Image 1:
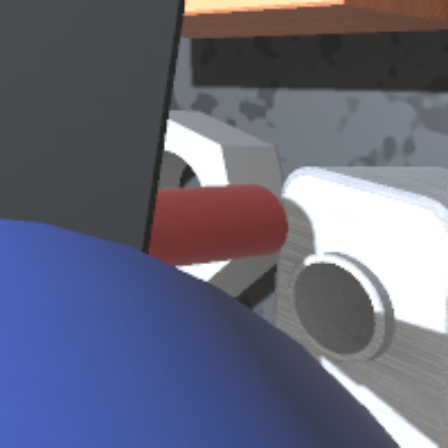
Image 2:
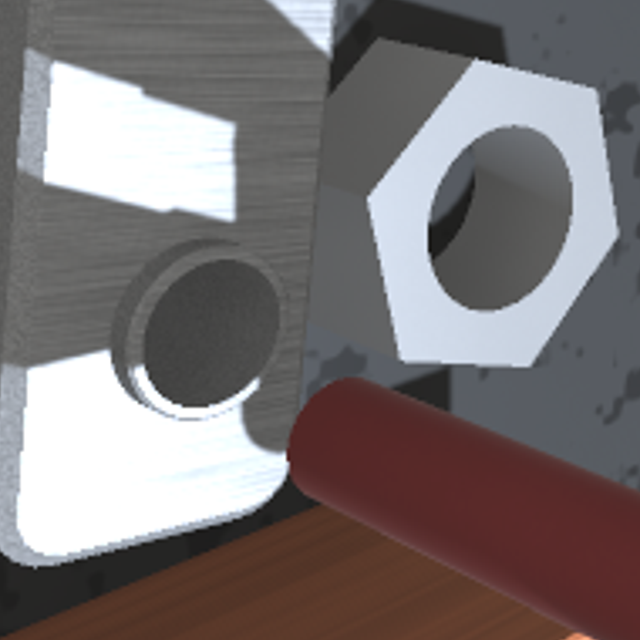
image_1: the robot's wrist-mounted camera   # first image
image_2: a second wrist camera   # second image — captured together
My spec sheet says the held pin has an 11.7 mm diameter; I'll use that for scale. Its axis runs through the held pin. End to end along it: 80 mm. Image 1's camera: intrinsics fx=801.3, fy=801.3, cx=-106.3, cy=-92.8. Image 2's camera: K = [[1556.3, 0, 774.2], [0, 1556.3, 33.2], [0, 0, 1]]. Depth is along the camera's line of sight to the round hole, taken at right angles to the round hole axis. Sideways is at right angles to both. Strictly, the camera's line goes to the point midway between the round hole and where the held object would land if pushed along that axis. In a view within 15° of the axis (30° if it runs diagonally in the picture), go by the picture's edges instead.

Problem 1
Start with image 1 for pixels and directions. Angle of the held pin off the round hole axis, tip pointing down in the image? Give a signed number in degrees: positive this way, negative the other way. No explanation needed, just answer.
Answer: -1
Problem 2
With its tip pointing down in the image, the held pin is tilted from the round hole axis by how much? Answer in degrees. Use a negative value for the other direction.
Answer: -1
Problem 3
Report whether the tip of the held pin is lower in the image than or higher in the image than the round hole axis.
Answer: higher
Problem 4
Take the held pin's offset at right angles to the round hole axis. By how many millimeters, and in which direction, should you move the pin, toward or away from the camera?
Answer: 6.4 mm toward the camera
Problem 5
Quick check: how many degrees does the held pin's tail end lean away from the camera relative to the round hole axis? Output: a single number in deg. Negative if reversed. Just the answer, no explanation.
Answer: 1
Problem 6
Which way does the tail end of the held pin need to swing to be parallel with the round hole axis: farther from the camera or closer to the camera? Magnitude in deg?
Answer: closer, 1°
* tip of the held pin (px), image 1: (256, 219)
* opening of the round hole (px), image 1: (332, 307)
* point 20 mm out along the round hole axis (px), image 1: (255, 319)
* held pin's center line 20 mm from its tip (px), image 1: (179, 226)
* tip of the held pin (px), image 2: (340, 438)
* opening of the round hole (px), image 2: (213, 333)
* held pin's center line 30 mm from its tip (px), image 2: (557, 536)
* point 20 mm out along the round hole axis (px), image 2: (346, 394)
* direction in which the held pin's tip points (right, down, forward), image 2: [-0.77, -0.11, 0.62]
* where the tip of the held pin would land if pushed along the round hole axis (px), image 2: (313, 424)
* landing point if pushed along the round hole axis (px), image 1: (272, 218)
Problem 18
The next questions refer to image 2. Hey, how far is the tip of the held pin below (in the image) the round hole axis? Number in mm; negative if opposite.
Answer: 3.4
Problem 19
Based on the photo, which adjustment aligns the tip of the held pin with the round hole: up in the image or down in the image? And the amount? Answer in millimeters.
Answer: up, 3.4 mm
